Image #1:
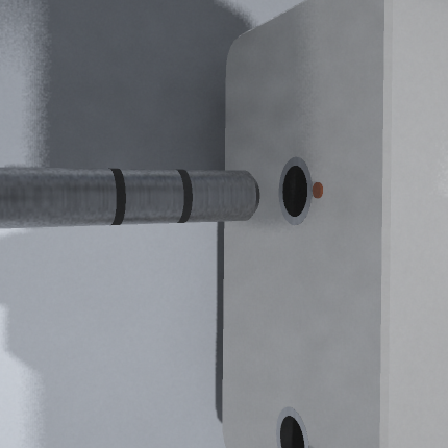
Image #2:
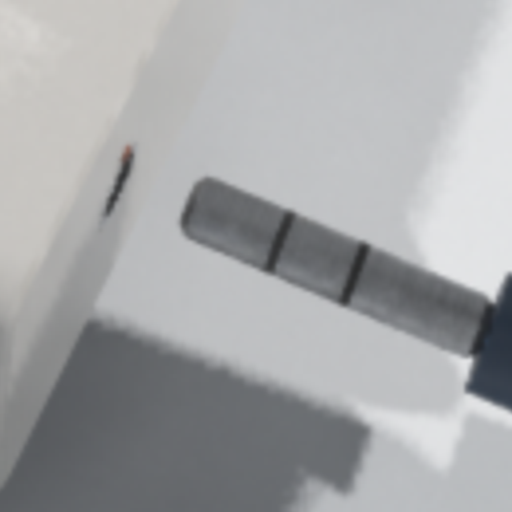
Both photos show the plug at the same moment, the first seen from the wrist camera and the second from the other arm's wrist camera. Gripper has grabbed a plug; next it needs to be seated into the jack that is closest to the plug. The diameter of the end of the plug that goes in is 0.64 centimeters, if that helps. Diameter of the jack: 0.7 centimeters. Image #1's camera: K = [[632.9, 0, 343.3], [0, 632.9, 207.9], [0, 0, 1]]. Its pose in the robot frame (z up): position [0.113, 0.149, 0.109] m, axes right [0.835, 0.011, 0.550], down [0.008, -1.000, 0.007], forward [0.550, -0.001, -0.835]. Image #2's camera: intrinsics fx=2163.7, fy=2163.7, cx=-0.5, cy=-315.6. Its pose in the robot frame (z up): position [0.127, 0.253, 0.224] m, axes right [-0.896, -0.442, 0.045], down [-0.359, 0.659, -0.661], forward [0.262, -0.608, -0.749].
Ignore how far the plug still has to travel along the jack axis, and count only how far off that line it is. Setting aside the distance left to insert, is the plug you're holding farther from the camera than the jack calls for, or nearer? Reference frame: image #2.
Nearer
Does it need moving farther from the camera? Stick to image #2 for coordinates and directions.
Yes.
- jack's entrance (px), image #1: (294, 191)
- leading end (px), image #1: (252, 195)
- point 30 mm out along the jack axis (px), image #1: (53, 184)
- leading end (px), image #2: (187, 202)
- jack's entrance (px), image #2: (118, 185)
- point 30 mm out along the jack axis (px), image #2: (408, 319)
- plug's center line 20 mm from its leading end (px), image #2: (384, 287)
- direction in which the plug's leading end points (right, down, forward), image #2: [-0.91, -0.34, 0.24]
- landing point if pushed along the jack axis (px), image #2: (122, 172)
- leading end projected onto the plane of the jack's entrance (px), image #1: (299, 196)
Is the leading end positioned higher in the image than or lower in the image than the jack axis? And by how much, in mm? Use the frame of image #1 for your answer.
0.7 mm lower
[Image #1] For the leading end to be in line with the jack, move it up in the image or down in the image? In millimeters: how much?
0.7 mm up
